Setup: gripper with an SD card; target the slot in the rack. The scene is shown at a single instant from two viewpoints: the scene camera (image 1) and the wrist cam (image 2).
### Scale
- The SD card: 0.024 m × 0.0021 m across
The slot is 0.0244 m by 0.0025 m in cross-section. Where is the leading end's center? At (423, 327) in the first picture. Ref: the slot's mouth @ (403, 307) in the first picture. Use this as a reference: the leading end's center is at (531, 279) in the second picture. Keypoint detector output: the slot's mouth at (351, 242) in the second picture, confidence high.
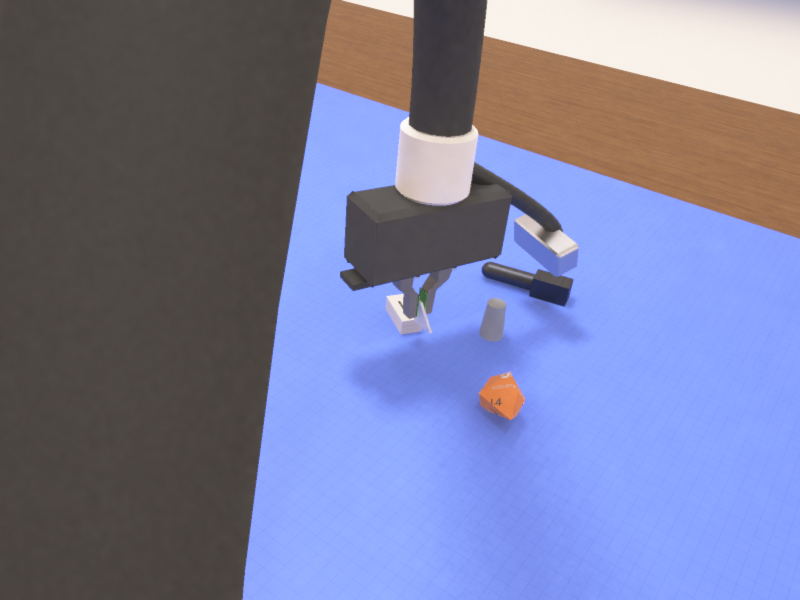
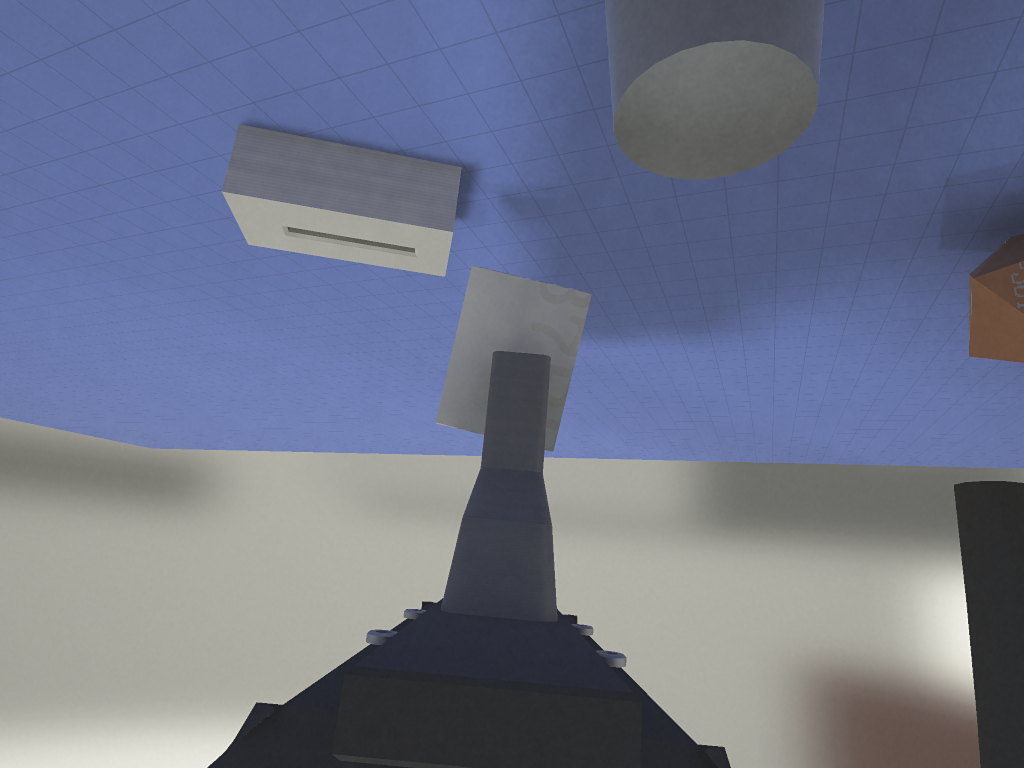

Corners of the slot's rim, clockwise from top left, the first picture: (397, 300), (400, 300), (410, 315), (407, 315)
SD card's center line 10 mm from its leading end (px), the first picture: (420, 318)
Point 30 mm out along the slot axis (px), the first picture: (406, 278)
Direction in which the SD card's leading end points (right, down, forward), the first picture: [0.26, 0.79, 0.56]
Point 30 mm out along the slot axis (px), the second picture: (325, 390)
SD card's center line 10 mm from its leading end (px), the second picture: (520, 329)
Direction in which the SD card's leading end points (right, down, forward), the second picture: [0.23, -0.97, -0.05]
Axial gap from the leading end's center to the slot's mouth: 3.5 mm
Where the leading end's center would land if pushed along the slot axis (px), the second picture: (533, 263)
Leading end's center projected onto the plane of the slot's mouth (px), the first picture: (423, 330)

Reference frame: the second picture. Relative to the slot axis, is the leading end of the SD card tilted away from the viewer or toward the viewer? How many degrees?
20° toward

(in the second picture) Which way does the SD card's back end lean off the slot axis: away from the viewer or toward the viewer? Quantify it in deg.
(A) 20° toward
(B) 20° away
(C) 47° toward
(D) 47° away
B

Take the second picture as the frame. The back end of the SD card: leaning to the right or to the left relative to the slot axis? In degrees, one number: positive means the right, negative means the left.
-5

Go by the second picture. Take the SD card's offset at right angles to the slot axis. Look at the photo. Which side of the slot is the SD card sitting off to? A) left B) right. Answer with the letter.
B

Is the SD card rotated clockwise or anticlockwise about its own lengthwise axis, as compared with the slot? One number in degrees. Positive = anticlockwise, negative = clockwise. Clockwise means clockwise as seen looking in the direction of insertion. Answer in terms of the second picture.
10
